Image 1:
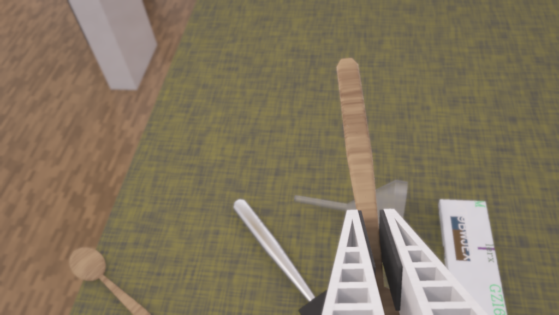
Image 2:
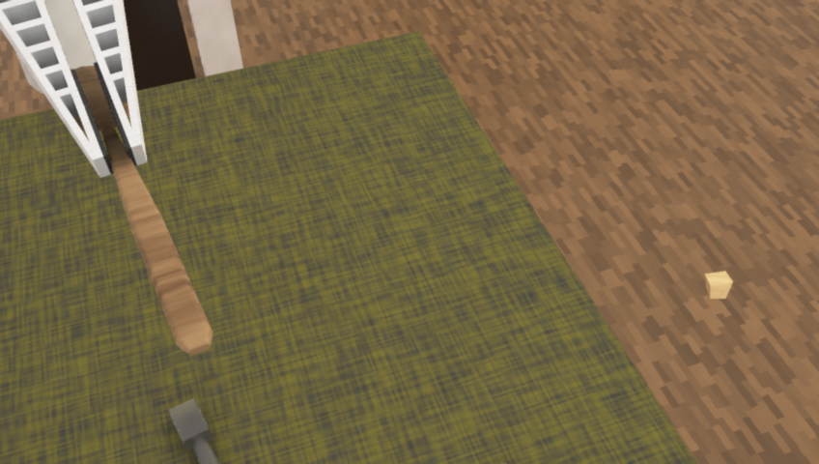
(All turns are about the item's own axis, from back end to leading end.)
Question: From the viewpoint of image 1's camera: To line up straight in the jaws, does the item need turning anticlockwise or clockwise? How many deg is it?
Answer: 4.1° clockwise
